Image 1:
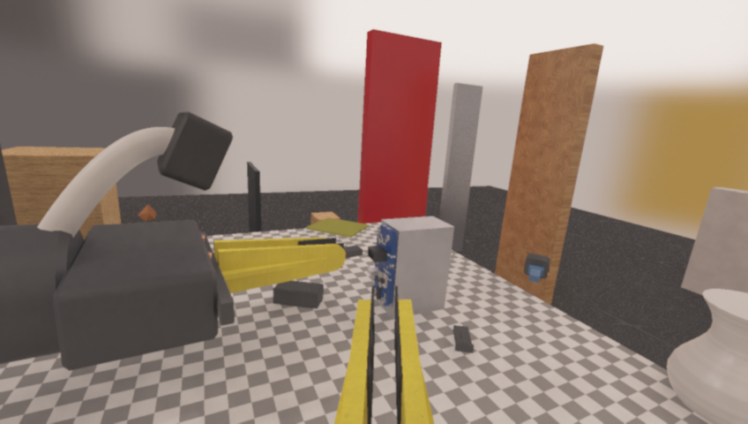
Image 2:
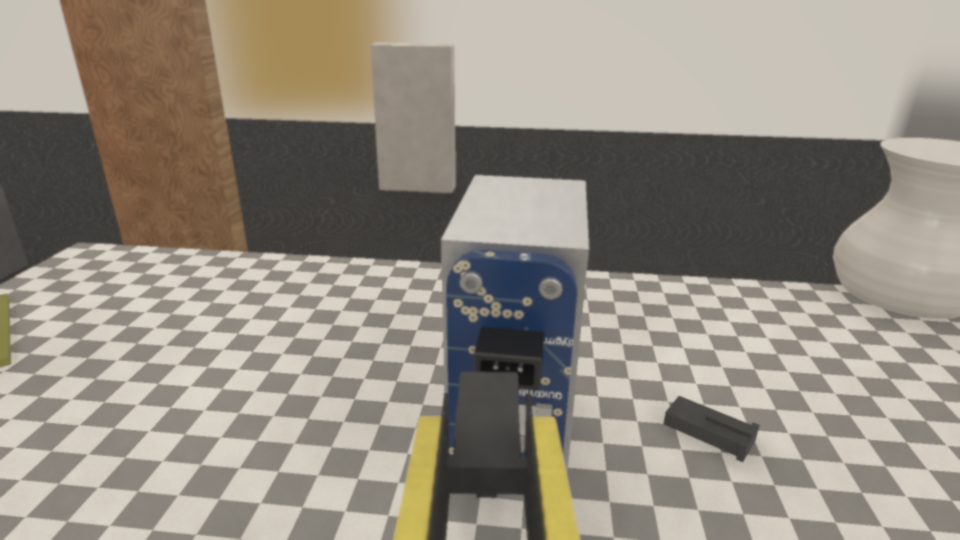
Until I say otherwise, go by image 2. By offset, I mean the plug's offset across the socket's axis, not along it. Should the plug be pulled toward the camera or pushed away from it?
pushed
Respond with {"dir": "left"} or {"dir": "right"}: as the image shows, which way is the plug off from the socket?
{"dir": "left"}
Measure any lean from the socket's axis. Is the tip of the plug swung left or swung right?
It's swung left.
